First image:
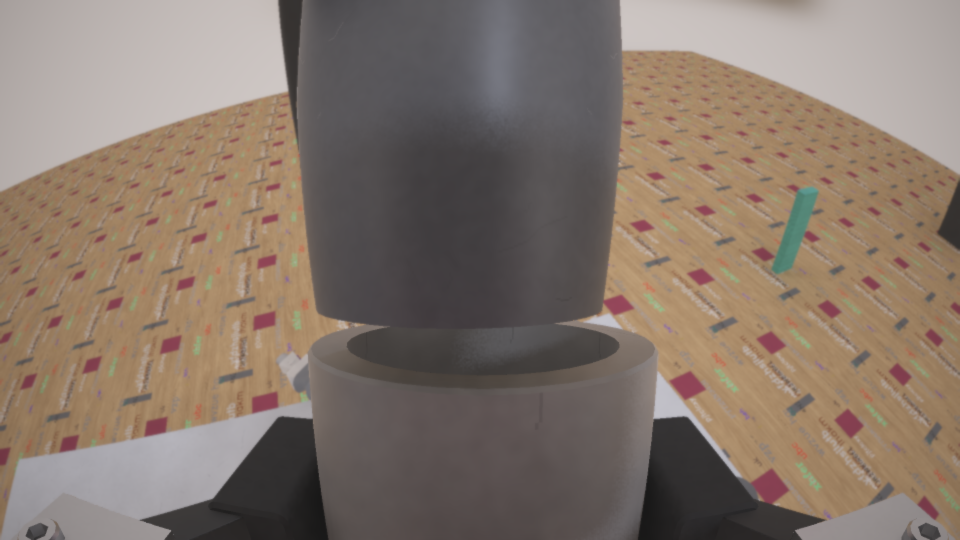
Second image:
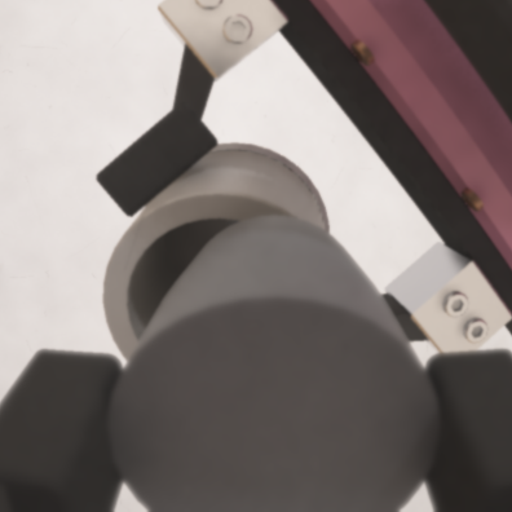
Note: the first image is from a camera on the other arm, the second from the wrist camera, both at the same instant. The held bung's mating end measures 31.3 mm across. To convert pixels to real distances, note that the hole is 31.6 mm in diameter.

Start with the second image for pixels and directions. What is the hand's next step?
Shift the held bung 8.3 mm to the left and 5.2 mm away from the viewer. Then slide it straight in.
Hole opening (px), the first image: (483, 339)
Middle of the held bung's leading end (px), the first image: (459, 305)
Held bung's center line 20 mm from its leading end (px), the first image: (460, 101)
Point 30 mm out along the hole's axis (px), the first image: (483, 88)
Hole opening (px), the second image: (220, 309)
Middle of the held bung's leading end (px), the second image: (273, 299)
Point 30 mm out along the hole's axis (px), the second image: (200, 411)
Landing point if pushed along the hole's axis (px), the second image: (273, 286)
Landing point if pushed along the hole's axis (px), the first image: (459, 358)
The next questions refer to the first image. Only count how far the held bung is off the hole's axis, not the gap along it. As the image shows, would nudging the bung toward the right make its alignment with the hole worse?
No
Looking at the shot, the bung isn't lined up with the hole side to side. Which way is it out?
Left
